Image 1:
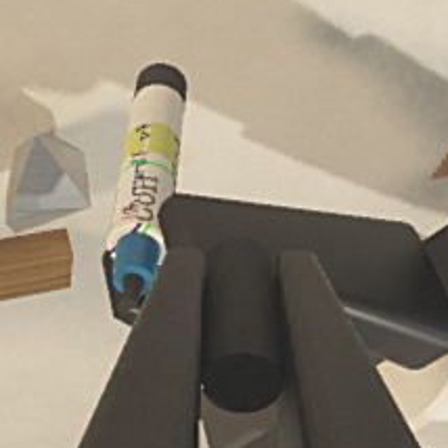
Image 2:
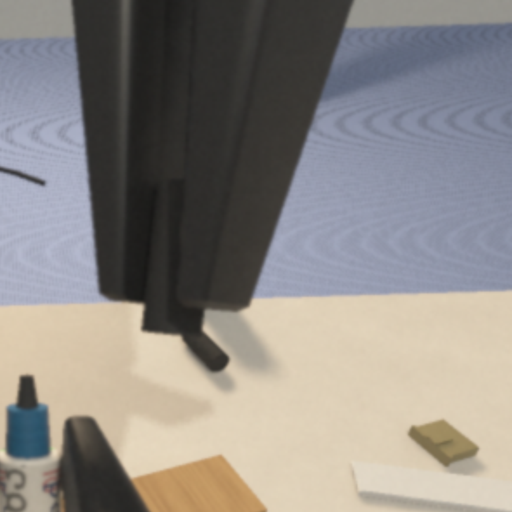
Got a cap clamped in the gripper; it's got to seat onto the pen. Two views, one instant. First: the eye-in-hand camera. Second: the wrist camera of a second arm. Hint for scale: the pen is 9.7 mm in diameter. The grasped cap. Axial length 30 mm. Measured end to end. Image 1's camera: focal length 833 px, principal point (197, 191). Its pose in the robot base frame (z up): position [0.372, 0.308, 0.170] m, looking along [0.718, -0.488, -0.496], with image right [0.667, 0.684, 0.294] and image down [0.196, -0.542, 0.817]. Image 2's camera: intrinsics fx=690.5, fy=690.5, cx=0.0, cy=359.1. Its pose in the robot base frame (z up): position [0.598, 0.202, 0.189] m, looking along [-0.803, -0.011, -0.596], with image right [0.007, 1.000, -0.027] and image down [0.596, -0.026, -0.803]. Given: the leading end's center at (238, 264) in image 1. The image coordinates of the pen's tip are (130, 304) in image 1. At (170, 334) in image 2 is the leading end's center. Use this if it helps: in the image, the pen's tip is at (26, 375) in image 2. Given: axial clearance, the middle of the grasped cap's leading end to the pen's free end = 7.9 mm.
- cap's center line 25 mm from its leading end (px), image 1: (241, 362)
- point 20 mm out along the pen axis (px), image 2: (24, 277)
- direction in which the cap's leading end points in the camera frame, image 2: [-0.10, 0.99, 0.08]
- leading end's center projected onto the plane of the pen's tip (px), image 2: (170, 373)
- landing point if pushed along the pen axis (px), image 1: (238, 233)
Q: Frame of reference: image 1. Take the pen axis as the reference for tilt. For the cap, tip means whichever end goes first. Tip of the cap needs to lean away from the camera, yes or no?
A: No
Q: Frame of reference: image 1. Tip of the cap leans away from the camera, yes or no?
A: Yes
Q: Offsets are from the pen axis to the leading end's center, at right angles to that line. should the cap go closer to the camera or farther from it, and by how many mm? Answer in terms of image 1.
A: farther from the camera, 21 mm
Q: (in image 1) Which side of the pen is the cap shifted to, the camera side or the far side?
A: The camera side, 21 mm.
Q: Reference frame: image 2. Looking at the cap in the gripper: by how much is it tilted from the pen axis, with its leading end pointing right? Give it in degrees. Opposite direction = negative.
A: -6
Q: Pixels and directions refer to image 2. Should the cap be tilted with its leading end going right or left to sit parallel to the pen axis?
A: right
